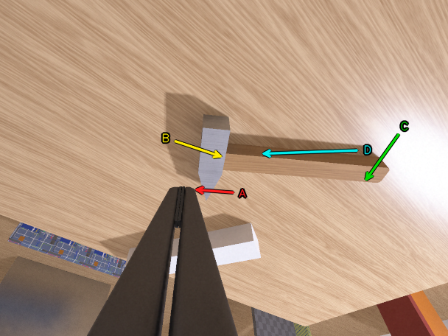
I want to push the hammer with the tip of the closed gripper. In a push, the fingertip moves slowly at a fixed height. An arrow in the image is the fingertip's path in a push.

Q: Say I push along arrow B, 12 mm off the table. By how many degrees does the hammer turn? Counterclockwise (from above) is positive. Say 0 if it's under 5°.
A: 0

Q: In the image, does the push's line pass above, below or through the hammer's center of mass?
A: Through it

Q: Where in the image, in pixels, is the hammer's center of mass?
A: (222, 155)

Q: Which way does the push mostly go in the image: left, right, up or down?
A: right

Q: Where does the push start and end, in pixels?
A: From (175, 141) to (220, 156)
